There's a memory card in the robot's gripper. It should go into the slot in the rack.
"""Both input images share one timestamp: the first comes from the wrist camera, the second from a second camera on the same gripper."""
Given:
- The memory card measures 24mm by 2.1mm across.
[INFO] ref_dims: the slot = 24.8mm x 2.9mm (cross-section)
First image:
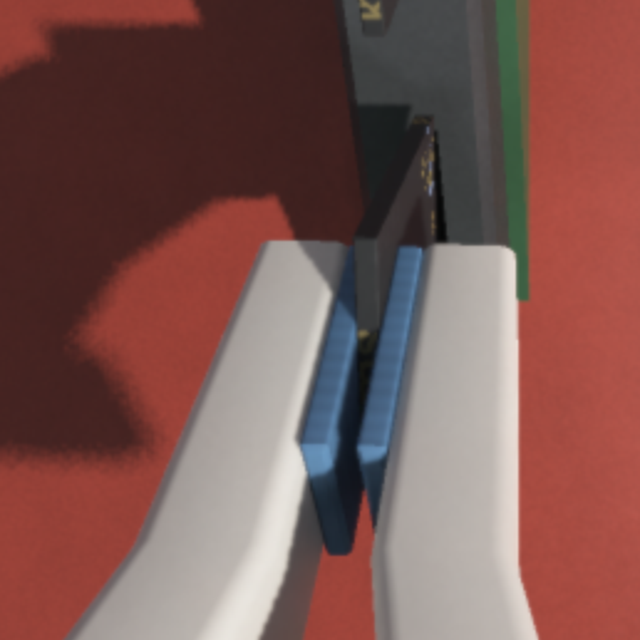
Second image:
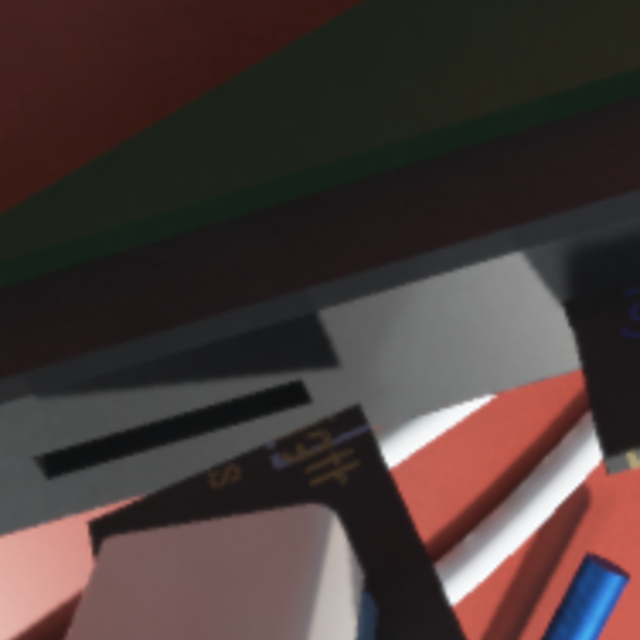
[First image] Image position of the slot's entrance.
(433, 213)

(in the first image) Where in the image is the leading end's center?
(426, 212)

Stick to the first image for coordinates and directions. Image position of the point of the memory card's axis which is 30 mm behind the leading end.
(373, 351)

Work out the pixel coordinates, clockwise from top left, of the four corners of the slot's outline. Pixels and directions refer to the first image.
(413, 130), (437, 130), (452, 288), (430, 288)

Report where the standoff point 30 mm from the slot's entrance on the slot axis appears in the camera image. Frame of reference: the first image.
(393, 401)

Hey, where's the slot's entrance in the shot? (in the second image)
(172, 430)

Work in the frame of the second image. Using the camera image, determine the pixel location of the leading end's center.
(229, 468)

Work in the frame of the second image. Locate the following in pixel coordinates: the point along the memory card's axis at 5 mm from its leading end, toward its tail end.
(240, 505)

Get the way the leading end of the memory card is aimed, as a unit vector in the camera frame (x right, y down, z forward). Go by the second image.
[-0.34, -0.49, 0.80]

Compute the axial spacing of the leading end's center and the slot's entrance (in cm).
0.66 cm

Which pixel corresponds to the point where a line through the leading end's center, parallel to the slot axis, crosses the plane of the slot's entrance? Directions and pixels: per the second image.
(233, 416)

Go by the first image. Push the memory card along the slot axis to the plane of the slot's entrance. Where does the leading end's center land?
(433, 178)

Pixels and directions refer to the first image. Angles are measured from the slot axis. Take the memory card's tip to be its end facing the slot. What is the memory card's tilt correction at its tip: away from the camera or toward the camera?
The tip needs 14° toward the camera.

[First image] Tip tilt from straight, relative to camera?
14° away from the camera.

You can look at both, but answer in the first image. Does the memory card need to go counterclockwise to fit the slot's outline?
Yes

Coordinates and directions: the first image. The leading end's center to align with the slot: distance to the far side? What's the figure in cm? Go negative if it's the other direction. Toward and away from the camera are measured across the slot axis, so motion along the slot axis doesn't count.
0.53

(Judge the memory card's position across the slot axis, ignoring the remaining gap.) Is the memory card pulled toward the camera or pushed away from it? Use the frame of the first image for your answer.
pulled

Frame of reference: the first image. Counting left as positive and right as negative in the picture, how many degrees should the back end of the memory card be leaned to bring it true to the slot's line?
-4°

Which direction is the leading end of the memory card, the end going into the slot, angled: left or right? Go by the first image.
right

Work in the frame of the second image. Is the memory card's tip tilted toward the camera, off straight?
No.

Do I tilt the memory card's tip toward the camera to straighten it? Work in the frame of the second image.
Yes.
